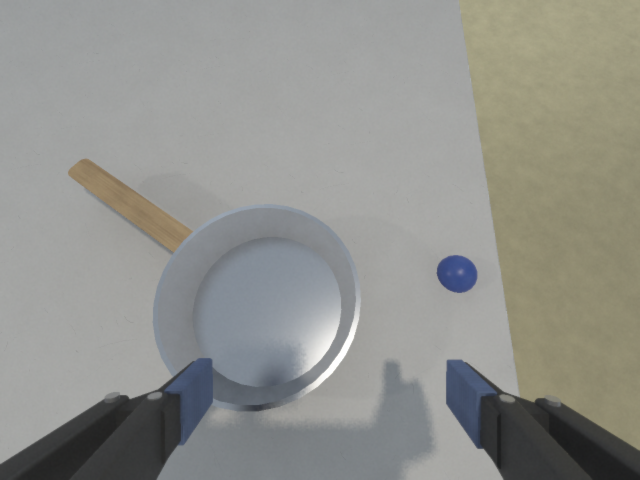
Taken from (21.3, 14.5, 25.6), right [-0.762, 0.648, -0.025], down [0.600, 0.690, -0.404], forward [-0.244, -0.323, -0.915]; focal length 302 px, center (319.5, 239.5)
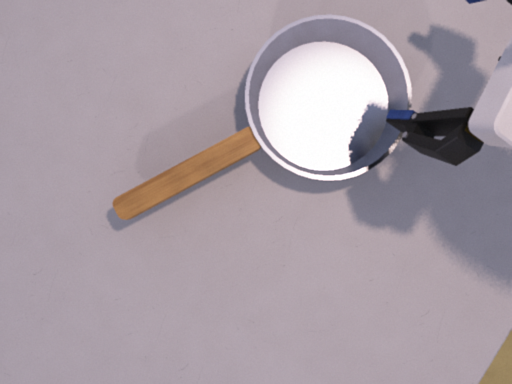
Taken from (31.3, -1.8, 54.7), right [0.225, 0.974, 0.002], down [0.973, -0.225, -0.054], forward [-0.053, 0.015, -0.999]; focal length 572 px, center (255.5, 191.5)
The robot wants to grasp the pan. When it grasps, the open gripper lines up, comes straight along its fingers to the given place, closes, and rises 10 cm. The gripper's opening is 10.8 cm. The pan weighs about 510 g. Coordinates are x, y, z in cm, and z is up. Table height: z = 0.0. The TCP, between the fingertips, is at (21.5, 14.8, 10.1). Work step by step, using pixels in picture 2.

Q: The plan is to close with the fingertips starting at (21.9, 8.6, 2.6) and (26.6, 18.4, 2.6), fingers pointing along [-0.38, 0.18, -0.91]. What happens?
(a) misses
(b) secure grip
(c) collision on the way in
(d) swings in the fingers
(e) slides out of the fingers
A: Open fingertips: (341, 98) and (456, 124)
Their height above the table: 2.6 cm
Way in: clear.
The fingers overlap it by 2.0 cm from their tips.
Width at the pads: 0.8 cm
Once gripped, the pads press on it about 10° from head-on.
Weight: about 510 g
Center of mass: (314, 108)
That's more twist than the pads can resist.
Answer: d
